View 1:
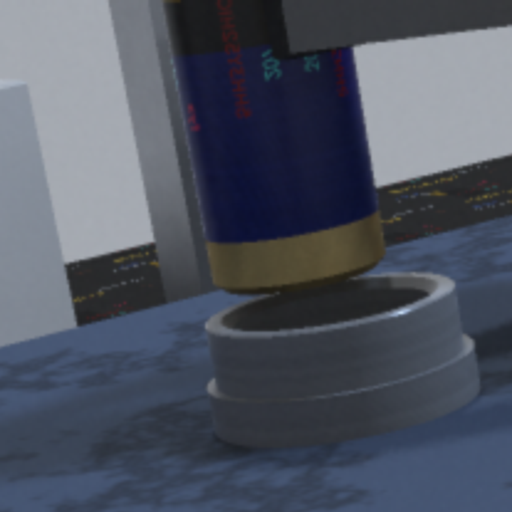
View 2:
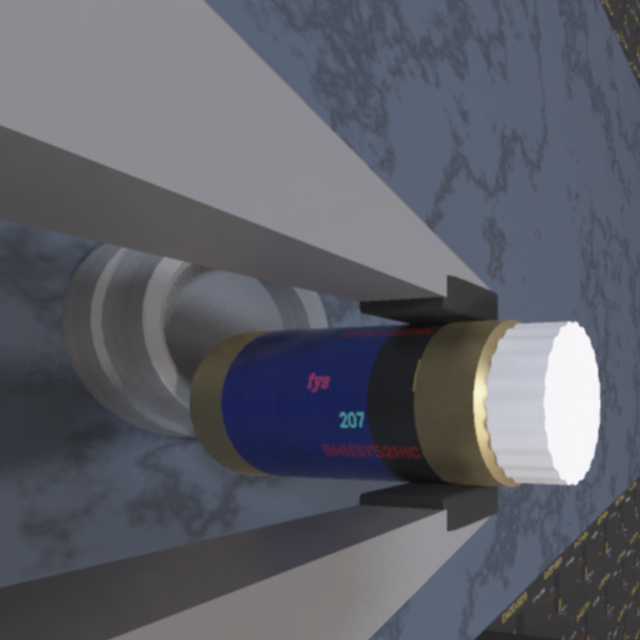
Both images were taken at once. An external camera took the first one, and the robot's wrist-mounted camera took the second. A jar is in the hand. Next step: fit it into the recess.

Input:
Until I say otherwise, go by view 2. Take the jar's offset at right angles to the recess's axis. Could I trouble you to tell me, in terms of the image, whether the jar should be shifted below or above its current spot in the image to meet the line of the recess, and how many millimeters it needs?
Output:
Above, 19 mm
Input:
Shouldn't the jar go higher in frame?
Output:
Yes
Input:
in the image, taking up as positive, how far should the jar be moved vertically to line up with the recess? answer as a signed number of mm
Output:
+19 mm
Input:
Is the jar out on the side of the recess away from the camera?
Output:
No
